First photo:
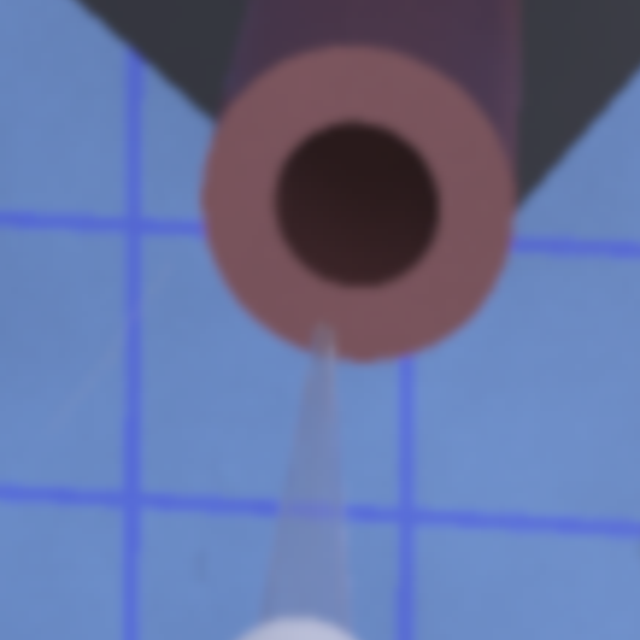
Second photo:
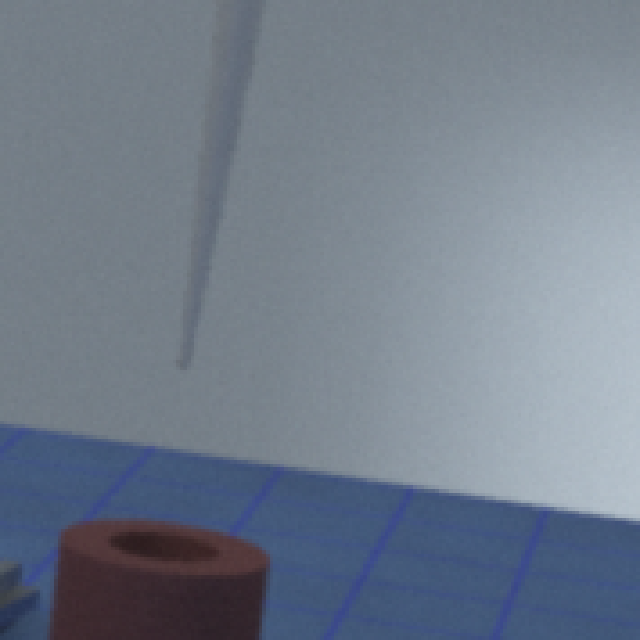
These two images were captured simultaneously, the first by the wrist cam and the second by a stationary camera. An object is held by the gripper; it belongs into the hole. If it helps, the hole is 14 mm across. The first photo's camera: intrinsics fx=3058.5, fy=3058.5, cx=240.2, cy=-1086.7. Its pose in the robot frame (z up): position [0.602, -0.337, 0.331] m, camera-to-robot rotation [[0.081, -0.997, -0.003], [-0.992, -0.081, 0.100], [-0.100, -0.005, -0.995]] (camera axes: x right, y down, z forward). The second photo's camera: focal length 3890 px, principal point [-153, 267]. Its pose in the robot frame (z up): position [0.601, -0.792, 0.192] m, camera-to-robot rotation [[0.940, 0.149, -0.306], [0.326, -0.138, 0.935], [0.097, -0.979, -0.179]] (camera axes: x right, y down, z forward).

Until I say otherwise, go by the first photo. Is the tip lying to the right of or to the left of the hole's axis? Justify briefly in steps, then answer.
Tip at [323, 333], hole at [356, 204]
Gap along the axis ≈ 22.8 mm
Pushed straight in, it lands at [343, 209]
Its miss has a component of 12.6 px left
Scale that way ≈ 12.02 px/mm
Offset = 12.6 / 12.02 = 1.0 mm
Final answer: left
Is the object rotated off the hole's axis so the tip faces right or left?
left
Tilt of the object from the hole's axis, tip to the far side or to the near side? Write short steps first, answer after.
Tip at [323, 333]
30 mm back along its center line: [311, 518]
If it were straight, that would be at [290, 539]
The difference has a component of 23.8 px to the near side
At about 14.95 px/mm, that's 23.8 / 14.95 = 1.6 mm
Its rear end leans asin(1.6 / 30) = 3° that way, so its tip points to the far side
Final answer: far side
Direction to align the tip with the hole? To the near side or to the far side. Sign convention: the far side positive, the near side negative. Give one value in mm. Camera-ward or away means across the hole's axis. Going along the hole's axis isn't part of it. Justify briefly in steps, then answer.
The first photo: tip at [323, 333], hole at [356, 204]
The second photo: tip at [183, 367], hole at [164, 546]
Let g be the gap along the axis, d the offset away from the first photo's camera, and s the offset to the right in the first photo
s ≈ -1.0 mm
In the first photo it looks 9.4 mm out along the axis: 0.39 g + 0.92 d = 9.4
In the second photo it looks 22.4 mm out along the axis: 0.97 g + 0.07 d - 0.23 s = 22.4
Solving: g = 22.8 mm, d = 0.5 mm
Final answer: -0.5
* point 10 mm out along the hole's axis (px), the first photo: [349, 256]
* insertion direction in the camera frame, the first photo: [0.10, 0.01, 0.99]
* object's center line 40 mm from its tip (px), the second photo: [232, 53]
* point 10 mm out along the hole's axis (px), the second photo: [173, 469]
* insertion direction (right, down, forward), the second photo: [-0.10, 0.98, 0.18]
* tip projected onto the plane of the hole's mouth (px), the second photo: [162, 544]
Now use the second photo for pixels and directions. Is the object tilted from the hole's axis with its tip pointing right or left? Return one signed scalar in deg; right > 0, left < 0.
-2
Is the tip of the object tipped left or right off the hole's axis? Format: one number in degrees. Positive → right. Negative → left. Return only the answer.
-2
